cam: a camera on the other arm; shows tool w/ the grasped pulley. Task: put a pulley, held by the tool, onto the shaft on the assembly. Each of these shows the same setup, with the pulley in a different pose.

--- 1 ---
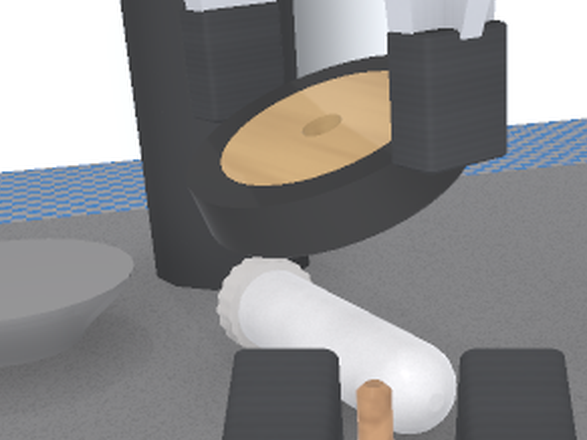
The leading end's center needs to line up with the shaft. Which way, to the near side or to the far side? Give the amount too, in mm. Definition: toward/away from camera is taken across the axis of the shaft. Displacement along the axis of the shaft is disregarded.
Near side, 1 mm

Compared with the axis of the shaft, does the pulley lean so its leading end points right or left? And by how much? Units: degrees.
Right, 17°
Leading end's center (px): [342, 177]
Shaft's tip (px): [373, 383]

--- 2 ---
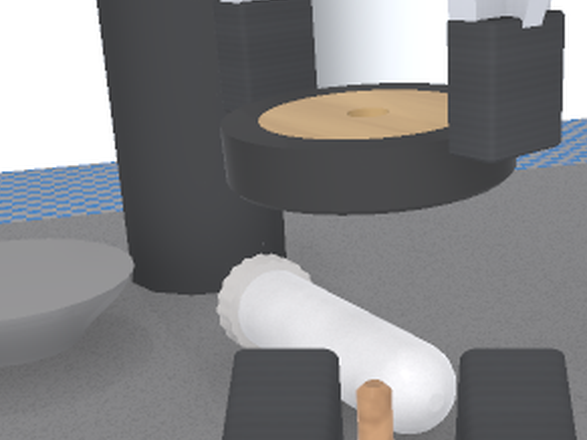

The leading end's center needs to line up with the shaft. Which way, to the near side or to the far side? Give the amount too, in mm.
Far side, 1 mm

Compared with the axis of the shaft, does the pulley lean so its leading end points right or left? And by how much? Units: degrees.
Right, 1°
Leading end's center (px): [371, 172]
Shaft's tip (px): [373, 383]

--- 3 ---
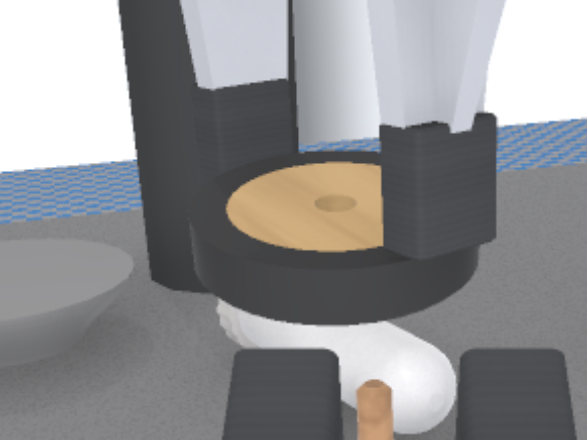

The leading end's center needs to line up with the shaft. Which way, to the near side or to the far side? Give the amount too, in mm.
Far side, 4 mm

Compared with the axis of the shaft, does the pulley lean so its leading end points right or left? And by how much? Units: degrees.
Left, 1°
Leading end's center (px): [337, 258]
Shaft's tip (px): [373, 383]

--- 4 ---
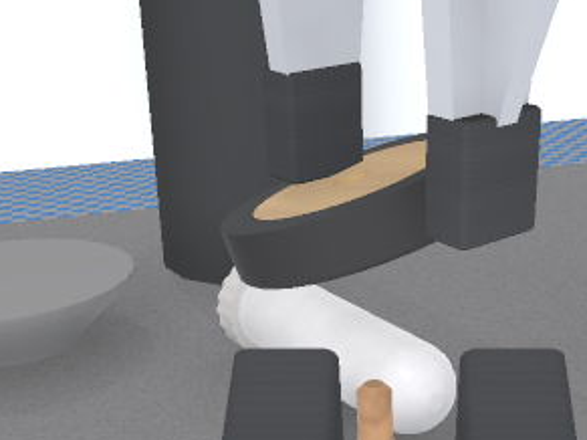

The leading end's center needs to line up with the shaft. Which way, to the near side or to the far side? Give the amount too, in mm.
Near side, 2 mm

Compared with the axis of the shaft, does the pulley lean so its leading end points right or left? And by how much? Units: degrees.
Right, 17°
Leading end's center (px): [370, 232]
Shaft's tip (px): [373, 383]

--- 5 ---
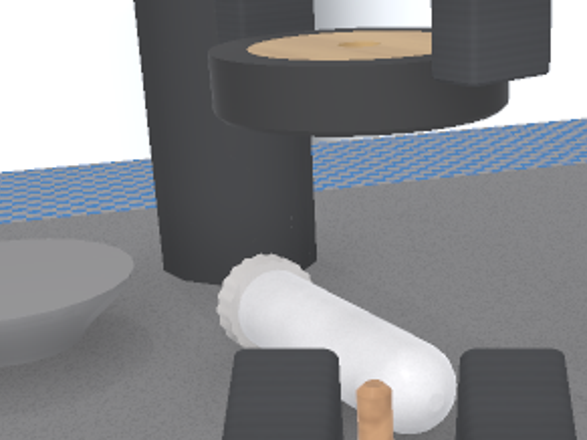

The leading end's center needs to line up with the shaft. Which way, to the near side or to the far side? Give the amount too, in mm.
0 mm

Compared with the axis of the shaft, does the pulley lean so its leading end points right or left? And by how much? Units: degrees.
0°
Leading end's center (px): [361, 108]
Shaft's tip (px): [373, 383]

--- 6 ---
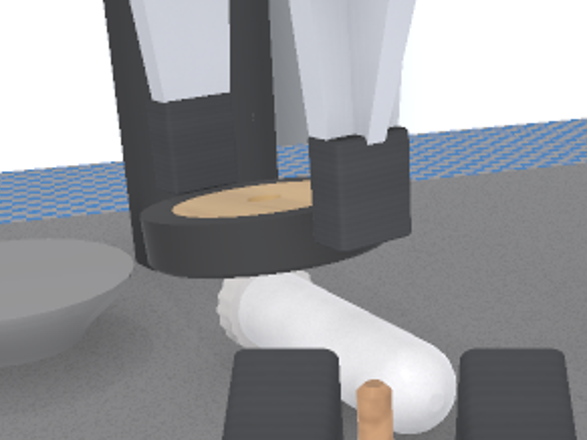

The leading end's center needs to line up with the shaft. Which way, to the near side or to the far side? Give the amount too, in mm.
Near side, 25 mm

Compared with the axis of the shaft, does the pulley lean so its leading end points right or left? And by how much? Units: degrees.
Right, 4°
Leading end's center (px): [271, 248]
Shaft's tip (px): [373, 383]

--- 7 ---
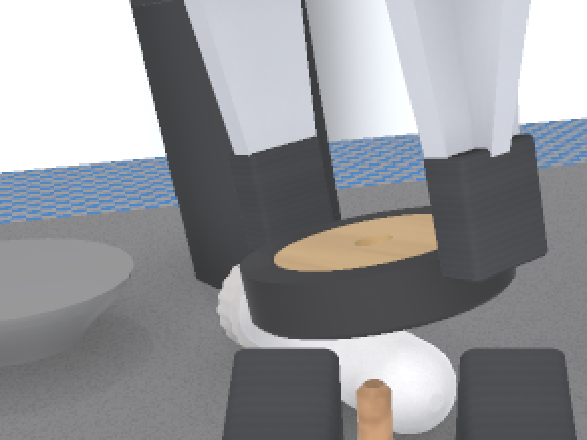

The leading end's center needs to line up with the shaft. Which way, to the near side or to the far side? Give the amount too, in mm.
Near side, 2 mm

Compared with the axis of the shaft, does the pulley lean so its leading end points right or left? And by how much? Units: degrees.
Right, 8°
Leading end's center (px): [383, 294]
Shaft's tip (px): [373, 383]

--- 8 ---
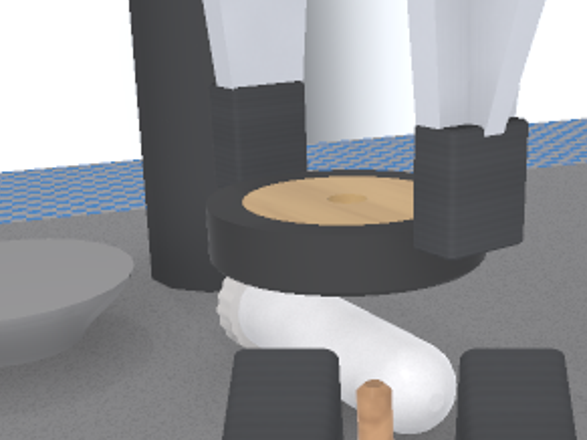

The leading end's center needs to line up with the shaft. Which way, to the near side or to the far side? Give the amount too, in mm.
Near side, 1 mm

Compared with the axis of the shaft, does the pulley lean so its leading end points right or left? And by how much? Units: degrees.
Left, 2°
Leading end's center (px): [348, 255]
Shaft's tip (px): [373, 383]
